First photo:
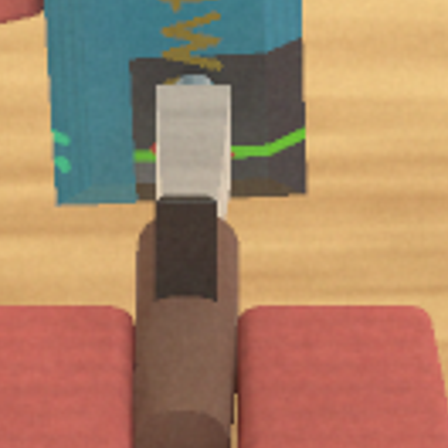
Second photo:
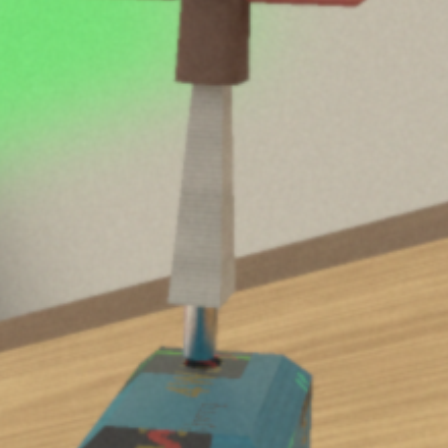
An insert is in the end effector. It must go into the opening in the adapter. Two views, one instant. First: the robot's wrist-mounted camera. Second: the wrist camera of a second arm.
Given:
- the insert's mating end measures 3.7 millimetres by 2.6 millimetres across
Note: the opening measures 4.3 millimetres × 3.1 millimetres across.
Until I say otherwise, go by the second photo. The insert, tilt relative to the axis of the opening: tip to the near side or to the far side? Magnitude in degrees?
0°
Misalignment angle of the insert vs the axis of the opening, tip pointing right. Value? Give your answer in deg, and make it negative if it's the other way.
-1
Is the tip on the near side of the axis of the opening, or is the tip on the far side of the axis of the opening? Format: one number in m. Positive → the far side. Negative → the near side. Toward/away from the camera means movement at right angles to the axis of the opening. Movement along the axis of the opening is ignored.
-0.0017
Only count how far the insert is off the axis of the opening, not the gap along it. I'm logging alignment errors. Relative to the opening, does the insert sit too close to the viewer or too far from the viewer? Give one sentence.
It sits too close to the viewer.
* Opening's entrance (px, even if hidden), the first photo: [194, 120]
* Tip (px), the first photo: [194, 101]
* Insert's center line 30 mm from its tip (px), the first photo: [185, 359]
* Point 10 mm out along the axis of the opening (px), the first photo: [196, 193]
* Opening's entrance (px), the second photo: [203, 362]
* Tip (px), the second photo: [199, 354]
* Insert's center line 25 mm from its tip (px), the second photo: [213, 50]
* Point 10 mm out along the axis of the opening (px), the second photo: [205, 244]
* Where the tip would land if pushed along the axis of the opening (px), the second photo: [199, 367]
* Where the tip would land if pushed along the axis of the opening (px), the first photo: [194, 94]
